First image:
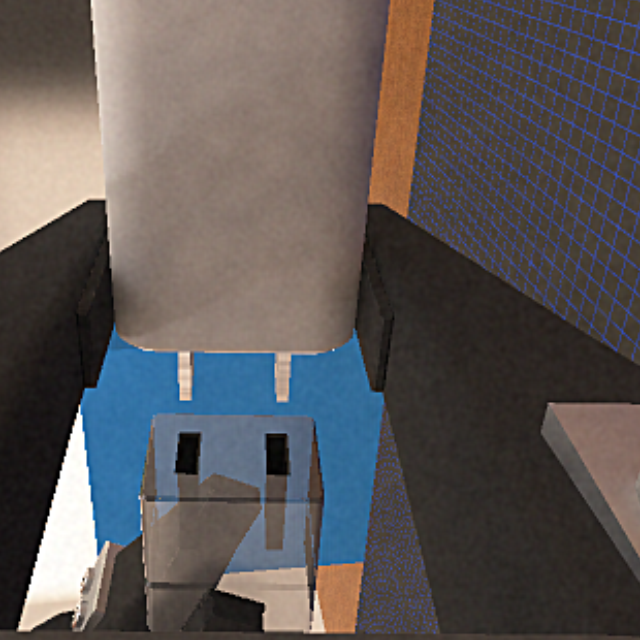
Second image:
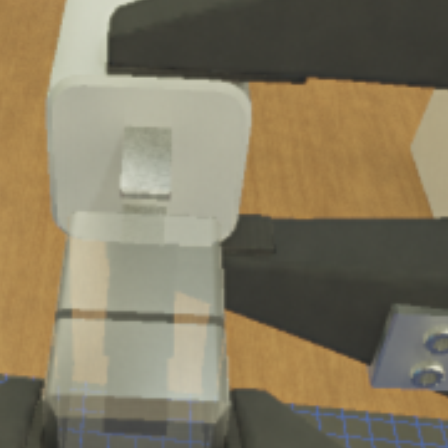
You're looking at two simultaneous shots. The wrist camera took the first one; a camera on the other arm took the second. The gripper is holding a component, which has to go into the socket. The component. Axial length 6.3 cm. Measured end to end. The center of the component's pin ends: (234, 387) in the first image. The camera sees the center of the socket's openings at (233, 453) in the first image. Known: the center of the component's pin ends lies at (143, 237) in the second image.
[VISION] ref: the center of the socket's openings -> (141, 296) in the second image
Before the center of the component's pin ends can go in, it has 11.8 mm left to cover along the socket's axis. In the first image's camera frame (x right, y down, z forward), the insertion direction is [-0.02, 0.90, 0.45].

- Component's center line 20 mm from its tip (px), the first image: (236, 257)
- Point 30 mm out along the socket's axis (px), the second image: (146, 160)
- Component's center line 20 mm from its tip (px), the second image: (147, 153)
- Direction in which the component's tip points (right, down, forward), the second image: [-0.02, 0.75, -0.67]
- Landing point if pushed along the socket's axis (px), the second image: (141, 296)
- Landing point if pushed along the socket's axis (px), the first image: (233, 453)
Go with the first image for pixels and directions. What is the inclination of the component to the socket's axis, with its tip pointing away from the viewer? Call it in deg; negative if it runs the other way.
0
